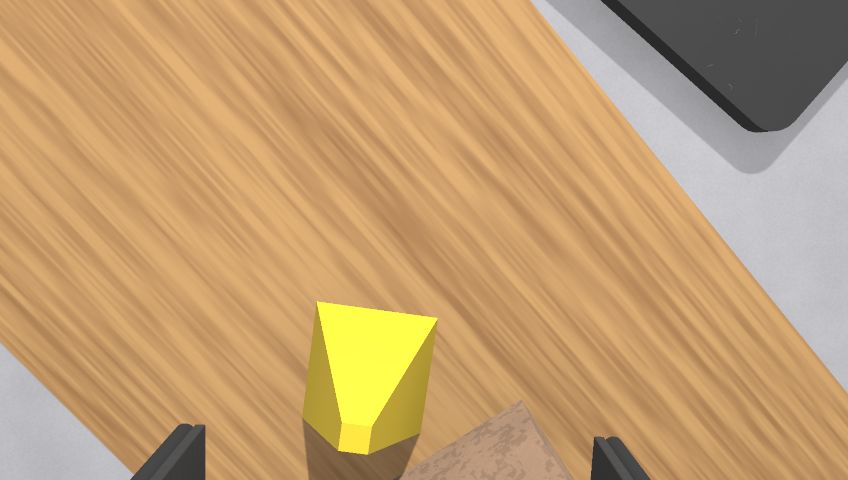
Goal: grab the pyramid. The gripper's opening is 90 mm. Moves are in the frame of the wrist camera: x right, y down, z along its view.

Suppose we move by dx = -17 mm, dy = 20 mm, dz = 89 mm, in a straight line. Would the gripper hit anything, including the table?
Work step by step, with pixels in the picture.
Path of the gripper's tip: [399, 468] to [363, 431]
Height above the table: 73 mm to -13 mm
After 51 mm, a finger hits the sponge at [519, 442].
Answer: Yes

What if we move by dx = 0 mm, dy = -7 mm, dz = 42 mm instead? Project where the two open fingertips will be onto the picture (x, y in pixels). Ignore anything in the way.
[256, 387] and [552, 397]
